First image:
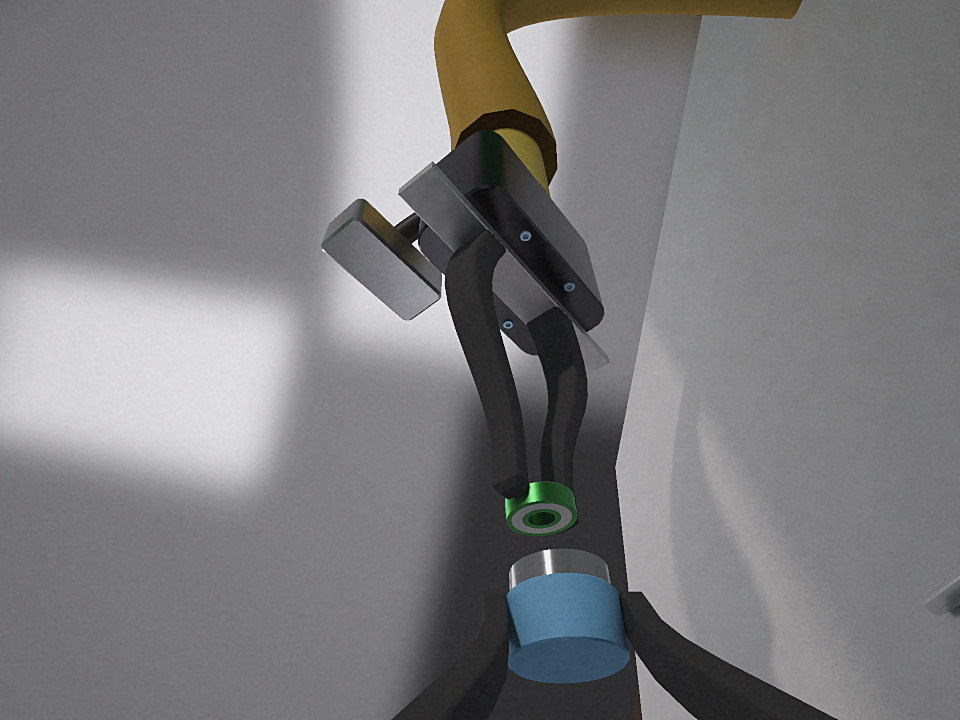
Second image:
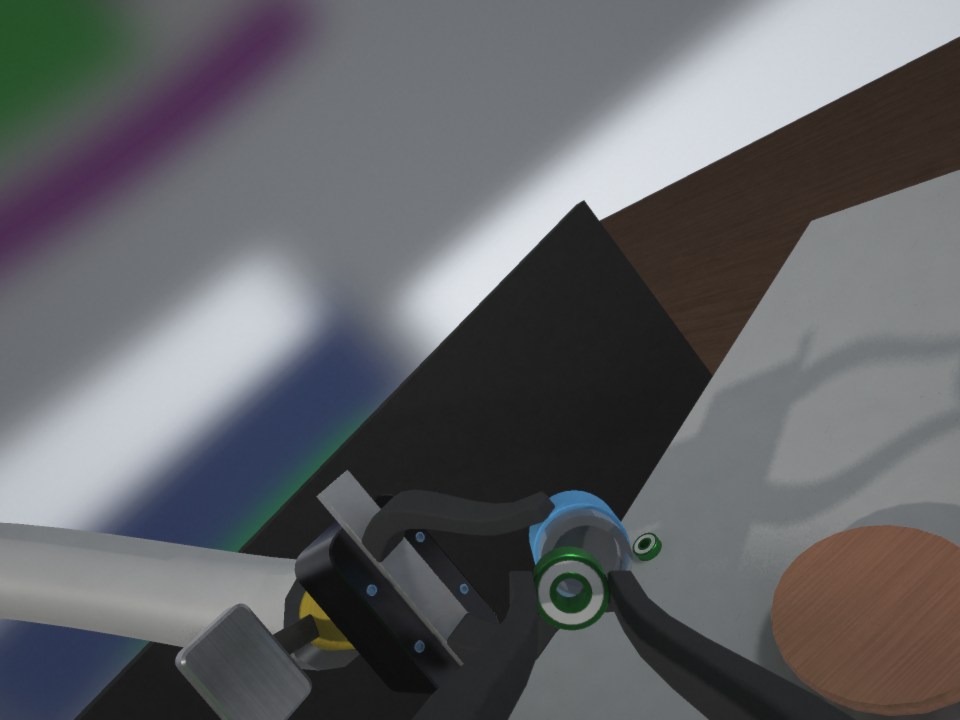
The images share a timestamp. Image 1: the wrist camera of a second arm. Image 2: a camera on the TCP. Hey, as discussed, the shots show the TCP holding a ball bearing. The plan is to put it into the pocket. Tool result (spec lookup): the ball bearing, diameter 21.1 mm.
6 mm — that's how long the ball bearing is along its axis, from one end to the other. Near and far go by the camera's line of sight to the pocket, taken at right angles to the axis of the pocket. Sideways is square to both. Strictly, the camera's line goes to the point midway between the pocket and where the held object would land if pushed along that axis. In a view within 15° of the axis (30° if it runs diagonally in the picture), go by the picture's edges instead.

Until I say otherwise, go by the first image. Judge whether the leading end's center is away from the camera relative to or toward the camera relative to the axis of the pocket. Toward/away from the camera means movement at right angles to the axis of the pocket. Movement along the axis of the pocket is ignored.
toward

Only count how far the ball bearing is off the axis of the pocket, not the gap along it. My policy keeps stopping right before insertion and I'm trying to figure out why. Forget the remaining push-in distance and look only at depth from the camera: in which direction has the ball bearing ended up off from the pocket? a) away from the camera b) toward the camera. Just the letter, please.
b

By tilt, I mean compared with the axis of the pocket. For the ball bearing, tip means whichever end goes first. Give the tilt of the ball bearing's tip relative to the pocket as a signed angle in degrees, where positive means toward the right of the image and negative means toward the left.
+2°

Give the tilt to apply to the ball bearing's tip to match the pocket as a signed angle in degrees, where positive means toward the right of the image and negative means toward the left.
-2°

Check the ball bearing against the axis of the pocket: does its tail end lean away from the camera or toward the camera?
toward

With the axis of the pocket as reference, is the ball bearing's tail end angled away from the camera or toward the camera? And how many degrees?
3° toward
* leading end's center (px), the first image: (541, 518)
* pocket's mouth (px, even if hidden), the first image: (558, 573)
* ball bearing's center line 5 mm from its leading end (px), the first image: (539, 503)
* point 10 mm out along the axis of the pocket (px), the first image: (554, 541)
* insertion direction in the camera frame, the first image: [0.00, 0.68, -0.73]
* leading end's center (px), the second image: (568, 583)
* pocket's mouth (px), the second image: (586, 560)
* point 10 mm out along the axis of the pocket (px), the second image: (593, 574)
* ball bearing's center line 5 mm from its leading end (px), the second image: (570, 590)
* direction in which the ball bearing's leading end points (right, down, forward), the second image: [0.07, -0.03, 1.00]
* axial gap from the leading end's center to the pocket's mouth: 13.7 mm
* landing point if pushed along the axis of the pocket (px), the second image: (561, 564)
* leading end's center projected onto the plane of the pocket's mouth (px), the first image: (545, 562)
